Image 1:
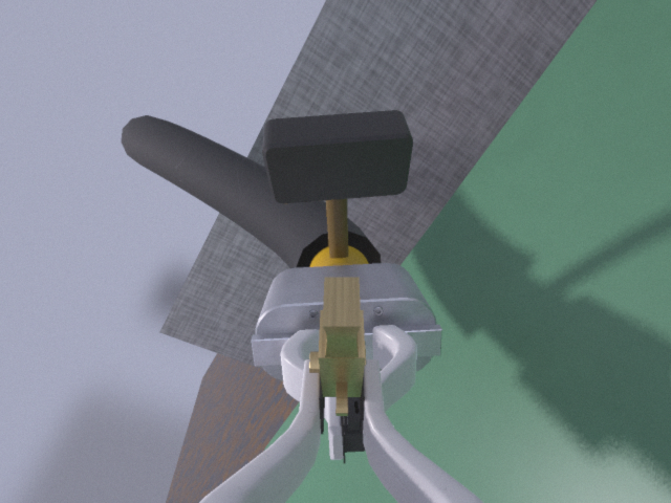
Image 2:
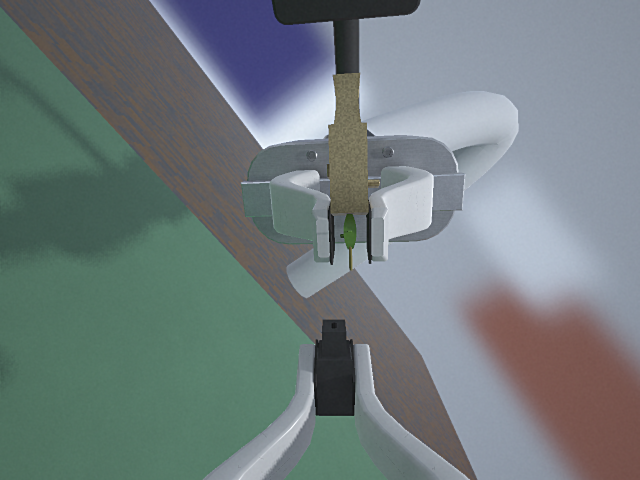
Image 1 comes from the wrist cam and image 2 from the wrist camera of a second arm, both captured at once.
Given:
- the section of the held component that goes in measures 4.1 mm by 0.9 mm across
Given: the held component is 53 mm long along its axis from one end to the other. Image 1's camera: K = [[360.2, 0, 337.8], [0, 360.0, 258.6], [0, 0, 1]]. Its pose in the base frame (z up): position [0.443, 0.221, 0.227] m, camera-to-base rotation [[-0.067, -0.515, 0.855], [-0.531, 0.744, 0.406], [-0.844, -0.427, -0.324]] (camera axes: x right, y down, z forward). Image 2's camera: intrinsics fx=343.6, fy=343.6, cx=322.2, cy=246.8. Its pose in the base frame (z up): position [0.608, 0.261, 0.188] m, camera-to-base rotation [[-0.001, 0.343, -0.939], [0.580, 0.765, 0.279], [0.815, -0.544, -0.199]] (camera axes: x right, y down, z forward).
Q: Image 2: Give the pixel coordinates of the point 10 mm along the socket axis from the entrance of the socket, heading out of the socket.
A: (333, 291)
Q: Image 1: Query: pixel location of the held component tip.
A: (341, 396)
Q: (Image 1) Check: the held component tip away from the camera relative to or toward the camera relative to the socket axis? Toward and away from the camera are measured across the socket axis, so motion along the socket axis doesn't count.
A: toward
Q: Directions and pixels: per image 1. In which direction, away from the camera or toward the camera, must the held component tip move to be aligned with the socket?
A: away
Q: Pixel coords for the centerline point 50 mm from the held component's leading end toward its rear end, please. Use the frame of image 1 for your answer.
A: (341, 308)
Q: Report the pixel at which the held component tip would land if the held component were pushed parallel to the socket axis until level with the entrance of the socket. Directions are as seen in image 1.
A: (342, 417)
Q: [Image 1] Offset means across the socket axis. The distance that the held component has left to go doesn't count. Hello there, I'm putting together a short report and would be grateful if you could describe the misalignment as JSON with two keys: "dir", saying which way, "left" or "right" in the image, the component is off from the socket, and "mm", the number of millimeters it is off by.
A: {"dir": "left", "mm": 4.9}
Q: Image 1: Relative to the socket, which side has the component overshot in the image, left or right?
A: Left
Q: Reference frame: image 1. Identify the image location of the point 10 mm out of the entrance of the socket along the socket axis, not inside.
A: (356, 393)
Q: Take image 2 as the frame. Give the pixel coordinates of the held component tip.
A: (350, 270)
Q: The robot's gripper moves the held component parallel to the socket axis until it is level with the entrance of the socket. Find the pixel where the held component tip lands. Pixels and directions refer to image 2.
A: (351, 321)
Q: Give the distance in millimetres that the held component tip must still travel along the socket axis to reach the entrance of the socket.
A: 15.4 mm
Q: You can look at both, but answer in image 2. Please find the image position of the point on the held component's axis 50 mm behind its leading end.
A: (347, 94)
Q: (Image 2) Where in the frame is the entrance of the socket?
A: (333, 325)
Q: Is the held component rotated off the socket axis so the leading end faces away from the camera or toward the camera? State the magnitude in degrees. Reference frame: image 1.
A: away, 6.2 deg
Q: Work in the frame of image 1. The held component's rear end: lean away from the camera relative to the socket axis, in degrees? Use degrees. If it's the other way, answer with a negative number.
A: -6.2
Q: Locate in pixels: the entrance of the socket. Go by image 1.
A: (356, 407)
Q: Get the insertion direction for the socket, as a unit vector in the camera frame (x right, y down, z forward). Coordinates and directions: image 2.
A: [0.02, 0.99, 0.14]
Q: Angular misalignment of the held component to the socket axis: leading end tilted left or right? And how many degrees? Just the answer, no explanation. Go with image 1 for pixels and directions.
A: left, 1.1 deg
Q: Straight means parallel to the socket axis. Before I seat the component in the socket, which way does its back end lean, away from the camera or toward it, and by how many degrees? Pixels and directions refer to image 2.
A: Away from the camera, by 6.2 degrees.
